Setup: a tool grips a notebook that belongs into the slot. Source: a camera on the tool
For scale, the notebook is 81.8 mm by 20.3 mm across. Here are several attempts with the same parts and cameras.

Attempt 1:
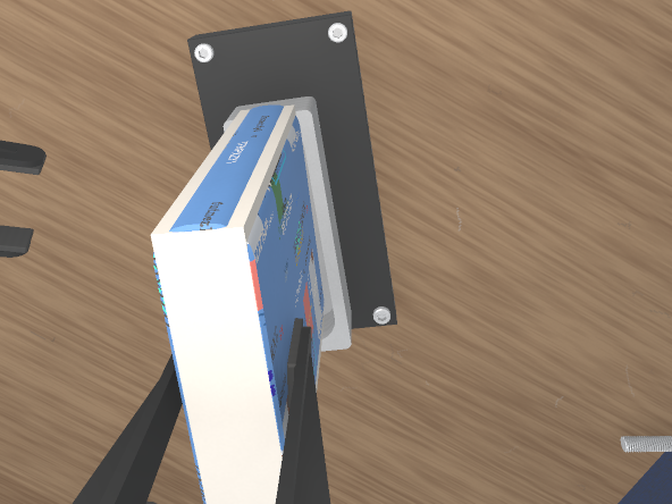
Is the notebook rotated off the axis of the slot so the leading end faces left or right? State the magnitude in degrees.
0°
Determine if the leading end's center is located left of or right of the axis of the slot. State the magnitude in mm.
Left, 3.9 mm
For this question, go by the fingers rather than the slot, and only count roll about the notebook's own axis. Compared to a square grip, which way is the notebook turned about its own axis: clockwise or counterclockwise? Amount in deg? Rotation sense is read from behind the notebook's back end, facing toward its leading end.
Counterclockwise, 7°
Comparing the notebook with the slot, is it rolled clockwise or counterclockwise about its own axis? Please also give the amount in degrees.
Clockwise, 2°
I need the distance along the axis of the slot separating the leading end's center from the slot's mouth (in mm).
0.3 mm

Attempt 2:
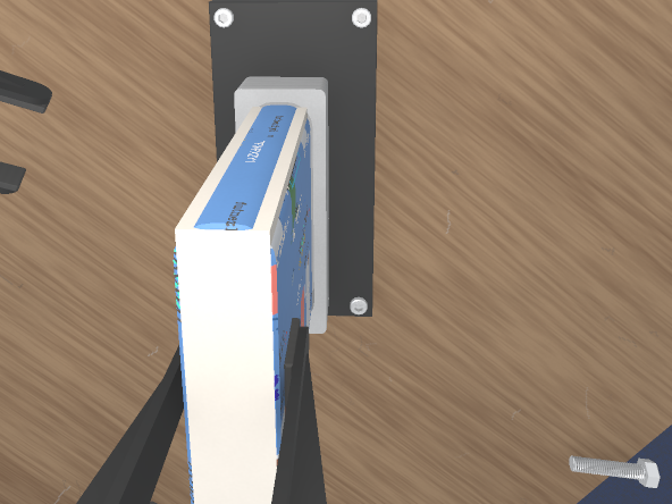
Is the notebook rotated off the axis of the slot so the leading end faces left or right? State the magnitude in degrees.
0°
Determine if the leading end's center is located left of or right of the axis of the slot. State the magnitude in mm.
0.0 mm
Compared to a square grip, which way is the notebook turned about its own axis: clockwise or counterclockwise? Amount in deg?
0°
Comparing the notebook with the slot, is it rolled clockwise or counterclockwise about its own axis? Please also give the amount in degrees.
0°
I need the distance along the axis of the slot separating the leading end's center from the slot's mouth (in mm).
0.4 mm

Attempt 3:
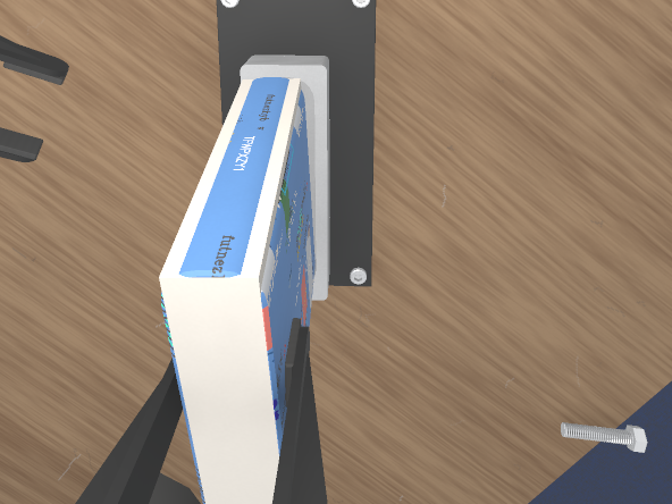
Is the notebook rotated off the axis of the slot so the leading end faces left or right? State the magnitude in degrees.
Left, 3°
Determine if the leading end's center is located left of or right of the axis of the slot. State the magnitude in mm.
Left, 1.9 mm
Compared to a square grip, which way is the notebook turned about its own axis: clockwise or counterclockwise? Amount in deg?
Counterclockwise, 2°
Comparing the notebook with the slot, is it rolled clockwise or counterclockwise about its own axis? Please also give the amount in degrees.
Counterclockwise, 2°
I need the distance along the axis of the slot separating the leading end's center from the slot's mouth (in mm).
14.5 mm

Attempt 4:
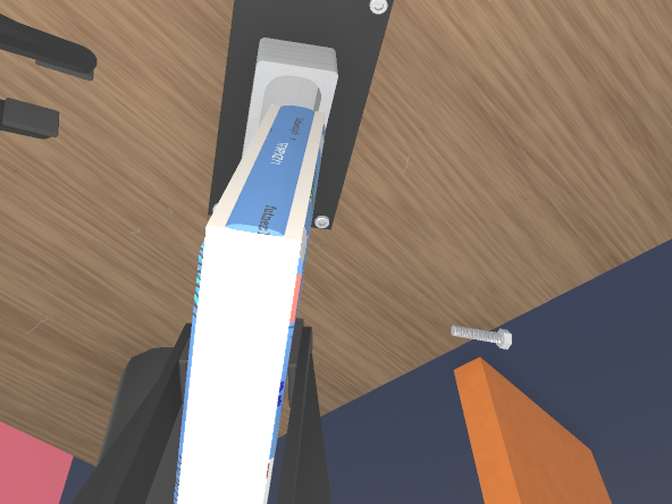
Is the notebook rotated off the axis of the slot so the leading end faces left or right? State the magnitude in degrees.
Right, 6°
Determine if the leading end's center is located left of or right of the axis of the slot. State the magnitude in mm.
Right, 2.0 mm
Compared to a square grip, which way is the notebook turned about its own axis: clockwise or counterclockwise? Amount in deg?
Clockwise, 9°
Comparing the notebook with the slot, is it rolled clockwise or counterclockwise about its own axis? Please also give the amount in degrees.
Counterclockwise, 3°
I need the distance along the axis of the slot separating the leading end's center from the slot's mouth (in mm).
37.8 mm
